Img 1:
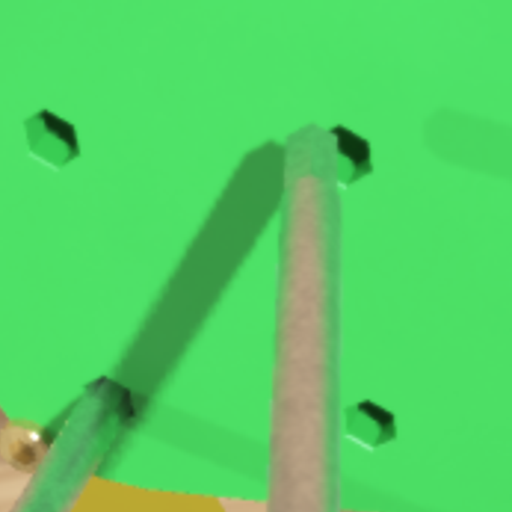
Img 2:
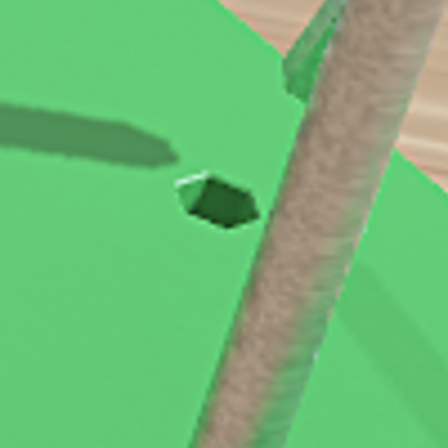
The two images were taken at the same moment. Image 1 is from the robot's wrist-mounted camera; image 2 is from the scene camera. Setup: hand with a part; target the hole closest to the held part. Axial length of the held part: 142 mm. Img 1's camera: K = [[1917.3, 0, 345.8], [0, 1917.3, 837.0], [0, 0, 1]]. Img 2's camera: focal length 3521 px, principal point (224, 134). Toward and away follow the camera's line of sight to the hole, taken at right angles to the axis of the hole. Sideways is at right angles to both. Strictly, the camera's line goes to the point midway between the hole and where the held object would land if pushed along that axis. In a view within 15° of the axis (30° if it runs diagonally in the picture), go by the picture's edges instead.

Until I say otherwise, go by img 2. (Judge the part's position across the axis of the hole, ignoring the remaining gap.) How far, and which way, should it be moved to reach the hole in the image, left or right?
3.7 mm left
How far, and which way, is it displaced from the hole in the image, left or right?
3.7 mm right
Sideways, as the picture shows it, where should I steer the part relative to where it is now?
Further left
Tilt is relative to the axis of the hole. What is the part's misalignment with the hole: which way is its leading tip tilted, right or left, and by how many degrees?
Left, 13 degrees
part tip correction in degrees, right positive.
13
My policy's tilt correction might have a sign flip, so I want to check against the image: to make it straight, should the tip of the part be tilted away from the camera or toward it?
The tip should be tilted toward the camera.
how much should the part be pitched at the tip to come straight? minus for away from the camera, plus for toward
+10°
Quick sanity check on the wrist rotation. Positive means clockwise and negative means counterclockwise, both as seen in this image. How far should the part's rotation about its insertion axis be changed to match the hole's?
-5°
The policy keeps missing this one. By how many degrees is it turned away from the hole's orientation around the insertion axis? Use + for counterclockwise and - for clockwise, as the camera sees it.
-5°
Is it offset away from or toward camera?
Away
